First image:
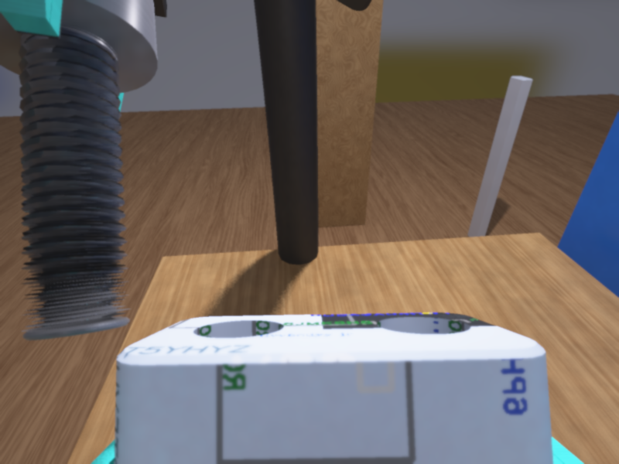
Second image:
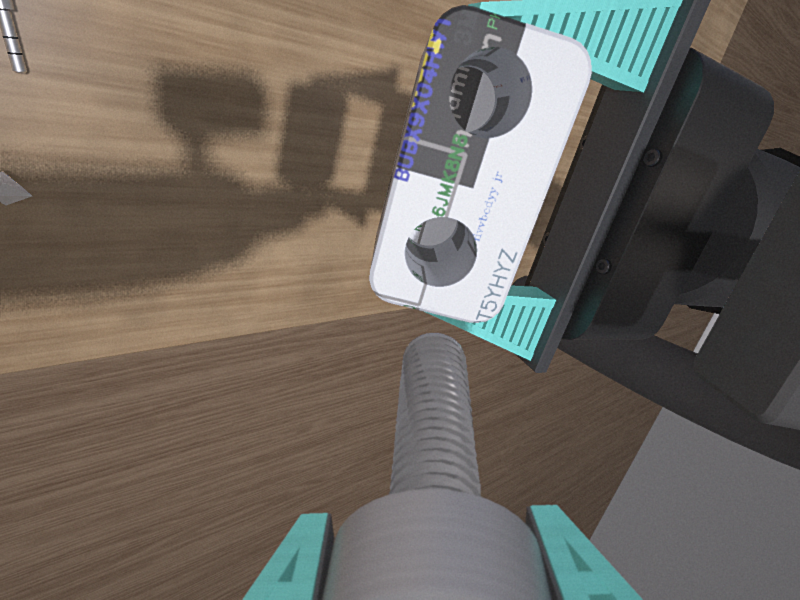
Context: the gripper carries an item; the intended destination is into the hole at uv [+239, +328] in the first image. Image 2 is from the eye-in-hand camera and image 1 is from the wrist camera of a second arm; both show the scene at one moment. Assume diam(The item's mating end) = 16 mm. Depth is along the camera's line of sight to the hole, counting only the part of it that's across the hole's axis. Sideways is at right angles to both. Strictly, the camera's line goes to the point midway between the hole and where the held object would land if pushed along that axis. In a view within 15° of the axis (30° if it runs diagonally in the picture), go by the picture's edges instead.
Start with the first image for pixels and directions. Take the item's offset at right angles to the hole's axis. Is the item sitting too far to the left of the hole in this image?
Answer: Yes
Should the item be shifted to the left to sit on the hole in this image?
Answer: No
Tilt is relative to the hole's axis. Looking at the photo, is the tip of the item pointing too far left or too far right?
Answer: It's pointing too far right.
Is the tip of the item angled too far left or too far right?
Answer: Too far right
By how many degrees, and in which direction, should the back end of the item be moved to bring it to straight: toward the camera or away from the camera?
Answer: 5°, toward the camera
